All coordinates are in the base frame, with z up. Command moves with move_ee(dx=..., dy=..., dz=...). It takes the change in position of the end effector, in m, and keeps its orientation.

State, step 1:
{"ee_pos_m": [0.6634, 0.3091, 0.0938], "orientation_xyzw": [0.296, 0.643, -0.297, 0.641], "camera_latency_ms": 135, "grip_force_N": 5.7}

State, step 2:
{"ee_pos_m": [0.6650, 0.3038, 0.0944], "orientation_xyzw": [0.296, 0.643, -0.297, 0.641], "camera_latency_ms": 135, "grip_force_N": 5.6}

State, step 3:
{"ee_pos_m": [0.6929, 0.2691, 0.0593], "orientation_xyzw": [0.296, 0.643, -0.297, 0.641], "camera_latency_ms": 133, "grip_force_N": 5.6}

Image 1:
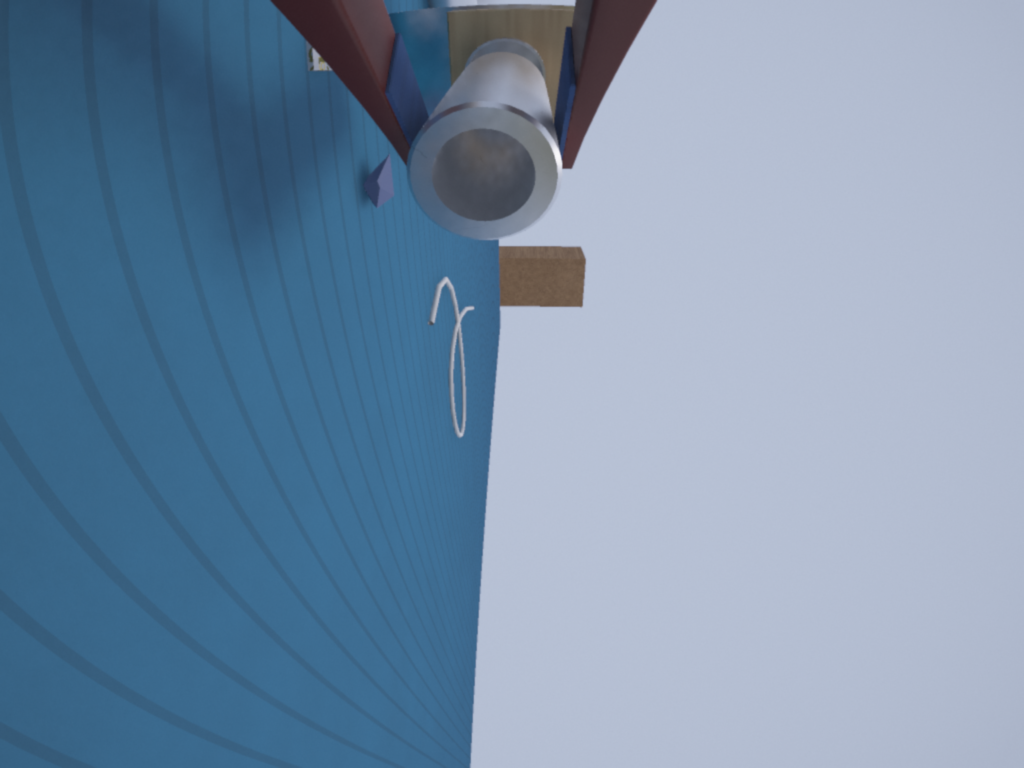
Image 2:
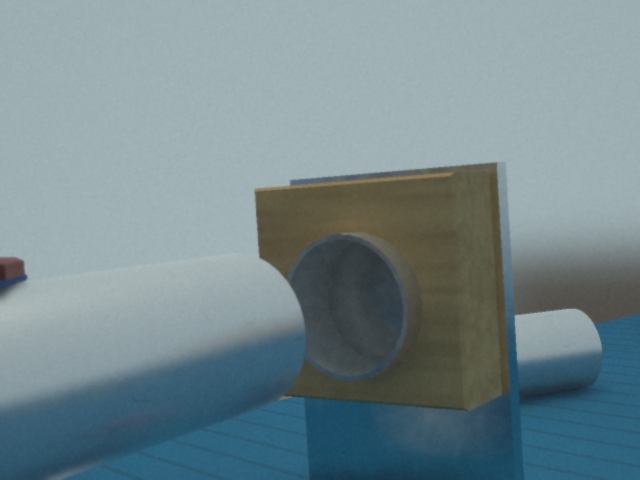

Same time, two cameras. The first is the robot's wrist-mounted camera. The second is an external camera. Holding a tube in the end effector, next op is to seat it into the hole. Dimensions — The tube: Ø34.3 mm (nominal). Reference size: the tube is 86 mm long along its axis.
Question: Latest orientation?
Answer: [0.296, 0.643, -0.297, 0.641]

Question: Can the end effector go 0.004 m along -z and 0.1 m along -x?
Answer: move_ee(dx=-0.1000, dy=0.0000, dz=-0.0040)
